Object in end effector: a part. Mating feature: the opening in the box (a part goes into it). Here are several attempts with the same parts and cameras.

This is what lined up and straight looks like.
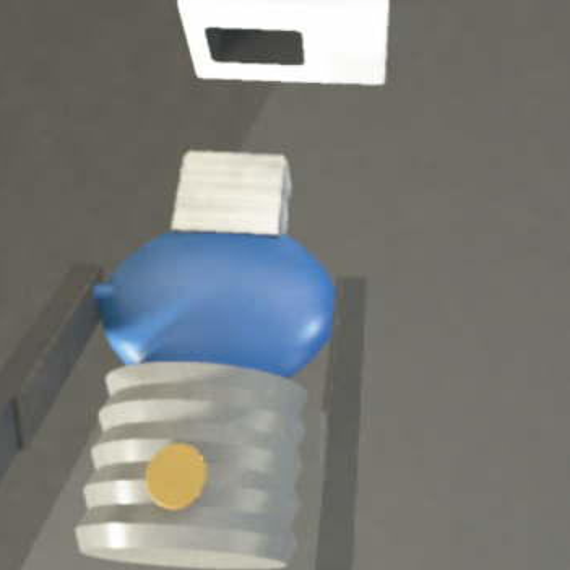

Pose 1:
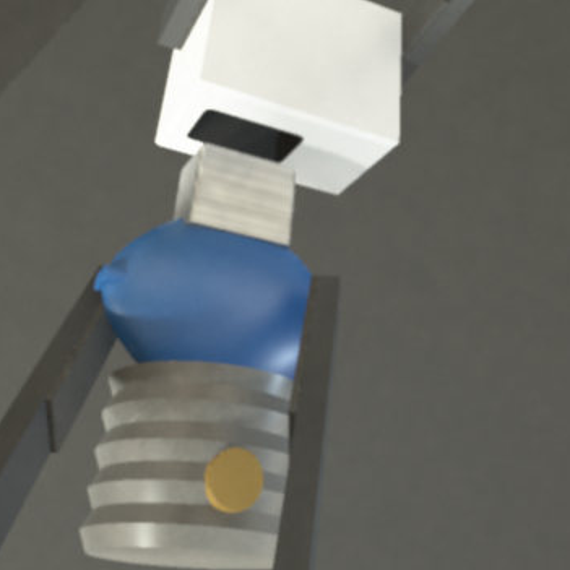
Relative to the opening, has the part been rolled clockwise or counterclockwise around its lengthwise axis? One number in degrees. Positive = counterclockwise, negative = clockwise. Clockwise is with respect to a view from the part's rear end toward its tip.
0
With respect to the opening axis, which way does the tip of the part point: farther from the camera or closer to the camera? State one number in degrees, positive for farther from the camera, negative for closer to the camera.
0
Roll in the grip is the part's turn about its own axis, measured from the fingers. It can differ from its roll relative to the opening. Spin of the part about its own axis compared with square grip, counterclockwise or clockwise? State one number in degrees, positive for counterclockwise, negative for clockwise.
-28
